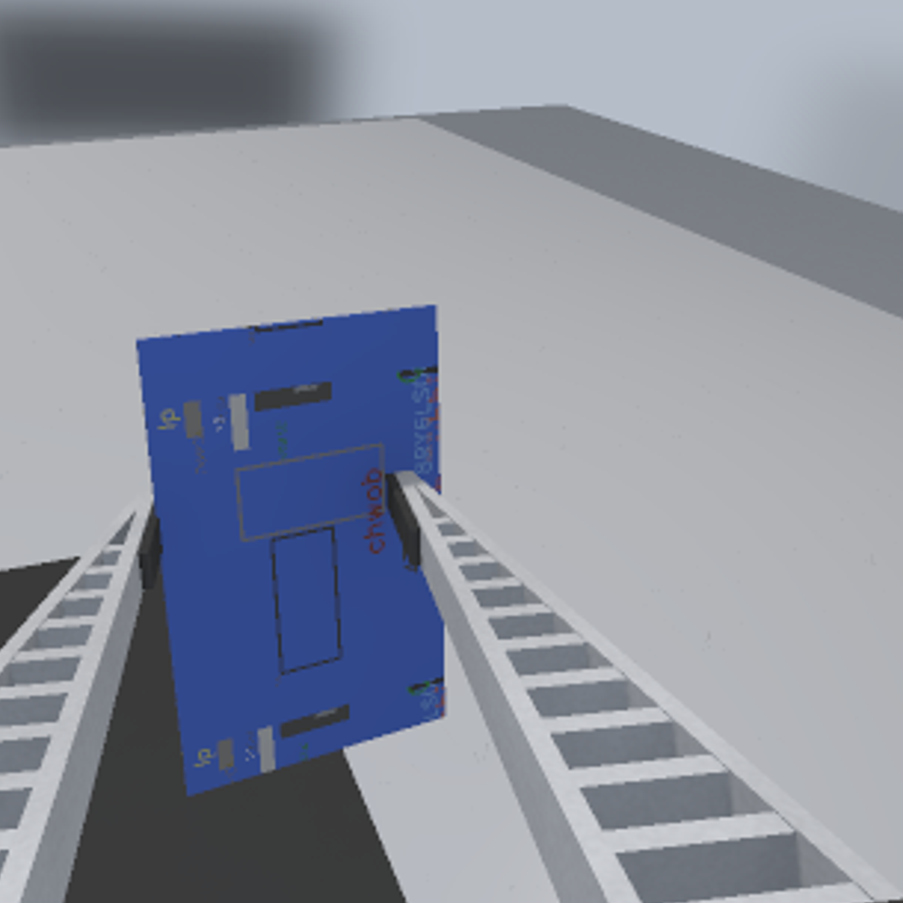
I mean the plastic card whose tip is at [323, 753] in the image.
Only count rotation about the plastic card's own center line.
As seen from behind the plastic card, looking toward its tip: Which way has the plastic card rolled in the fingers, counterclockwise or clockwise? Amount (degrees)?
Counterclockwise, 17 deg
